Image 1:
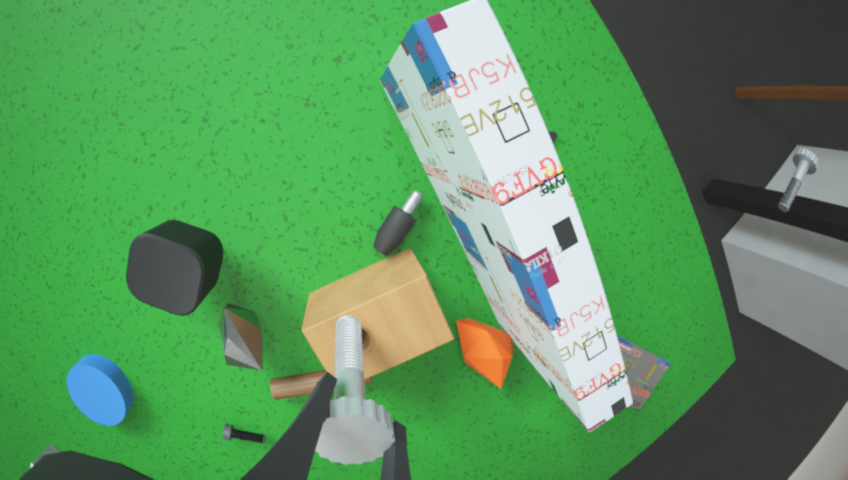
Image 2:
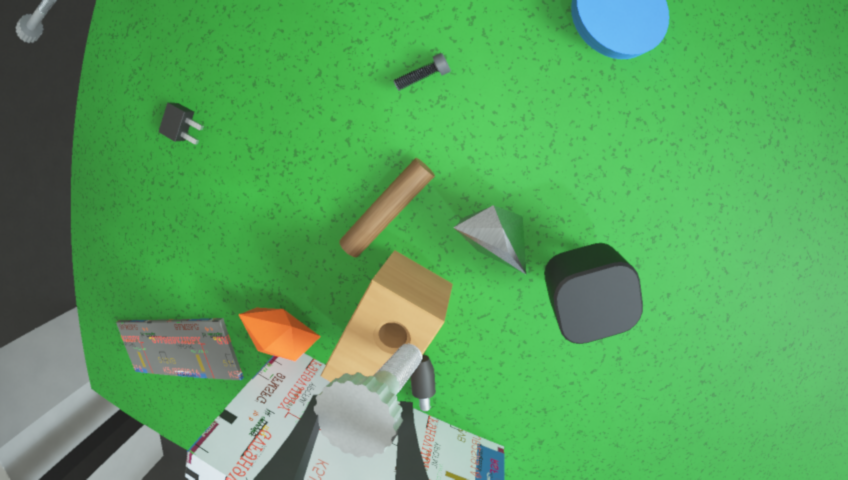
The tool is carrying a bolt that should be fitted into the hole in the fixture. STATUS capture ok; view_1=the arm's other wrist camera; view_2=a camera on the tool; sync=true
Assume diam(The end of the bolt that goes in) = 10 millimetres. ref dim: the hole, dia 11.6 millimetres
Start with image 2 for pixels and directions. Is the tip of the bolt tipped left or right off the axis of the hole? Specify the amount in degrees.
9° right

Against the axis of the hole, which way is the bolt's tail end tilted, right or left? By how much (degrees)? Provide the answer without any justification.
9° left

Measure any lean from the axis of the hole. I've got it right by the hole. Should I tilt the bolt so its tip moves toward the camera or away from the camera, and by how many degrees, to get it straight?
Tip toward the camera, 7°

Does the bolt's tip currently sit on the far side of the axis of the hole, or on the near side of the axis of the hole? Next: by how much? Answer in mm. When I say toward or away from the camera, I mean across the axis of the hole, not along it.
2.7 mm to the far side

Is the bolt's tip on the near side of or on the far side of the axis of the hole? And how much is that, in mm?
2.7 mm to the far side
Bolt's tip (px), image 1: (348, 325)
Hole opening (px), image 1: (356, 342)
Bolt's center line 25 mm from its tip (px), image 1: (349, 370)
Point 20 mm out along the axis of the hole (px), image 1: (358, 368)
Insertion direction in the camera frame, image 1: [-0.18, -0.24, 0.95]
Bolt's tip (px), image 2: (409, 355)
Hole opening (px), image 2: (391, 337)
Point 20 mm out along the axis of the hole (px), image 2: (379, 364)
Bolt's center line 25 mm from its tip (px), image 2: (388, 380)
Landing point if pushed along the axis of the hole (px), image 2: (411, 351)
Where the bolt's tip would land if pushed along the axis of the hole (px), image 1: (348, 322)
